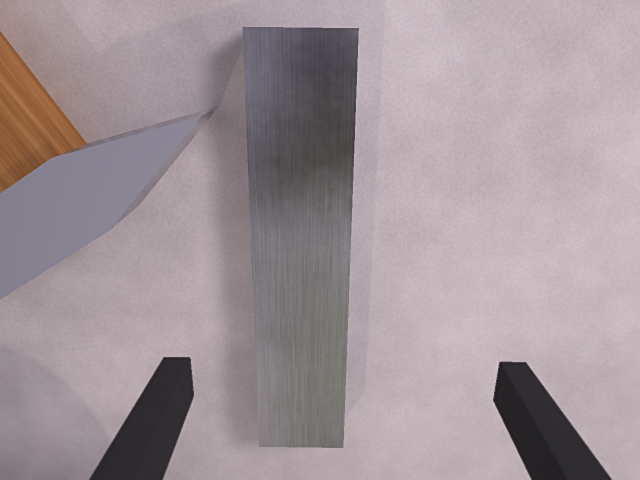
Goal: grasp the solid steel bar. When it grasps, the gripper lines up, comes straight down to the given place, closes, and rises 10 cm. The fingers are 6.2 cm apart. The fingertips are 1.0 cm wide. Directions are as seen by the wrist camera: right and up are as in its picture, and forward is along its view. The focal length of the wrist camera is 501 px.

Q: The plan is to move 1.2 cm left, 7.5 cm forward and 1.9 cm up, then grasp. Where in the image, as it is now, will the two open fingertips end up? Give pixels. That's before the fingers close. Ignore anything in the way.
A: (212, 264) and (387, 266)

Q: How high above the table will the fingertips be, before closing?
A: 0.6 cm

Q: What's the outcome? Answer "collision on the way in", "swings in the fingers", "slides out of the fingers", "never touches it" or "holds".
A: holds

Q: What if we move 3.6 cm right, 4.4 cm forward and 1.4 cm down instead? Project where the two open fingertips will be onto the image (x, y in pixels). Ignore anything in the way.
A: (353, 384) and (566, 387)

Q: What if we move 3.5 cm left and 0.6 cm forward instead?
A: (36, 369) and (323, 374)
